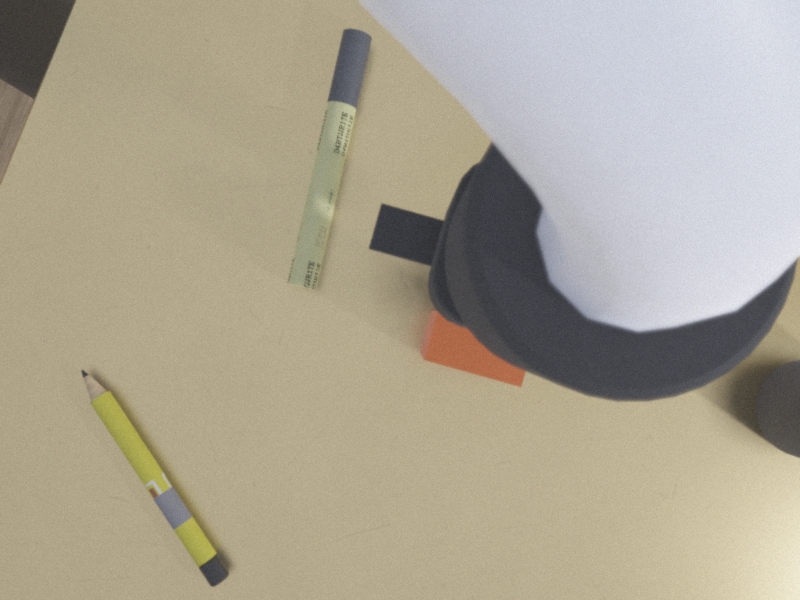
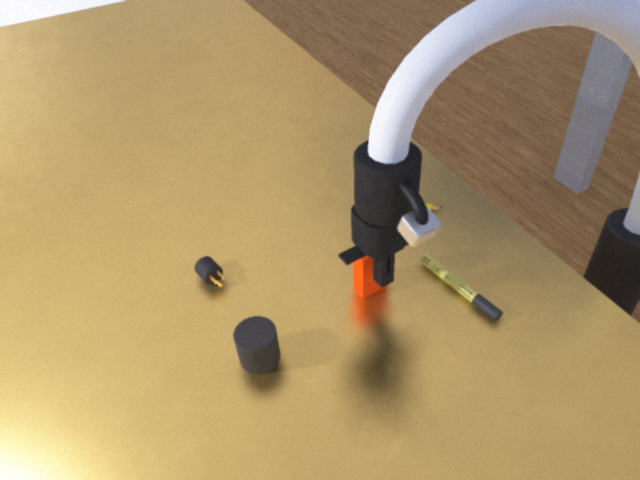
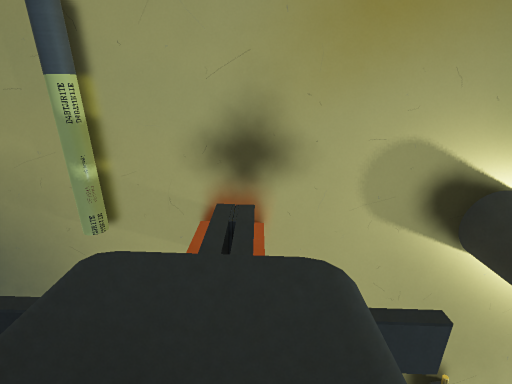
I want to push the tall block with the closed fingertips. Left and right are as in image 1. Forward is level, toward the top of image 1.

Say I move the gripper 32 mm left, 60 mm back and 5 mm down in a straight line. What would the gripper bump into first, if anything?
The tall block
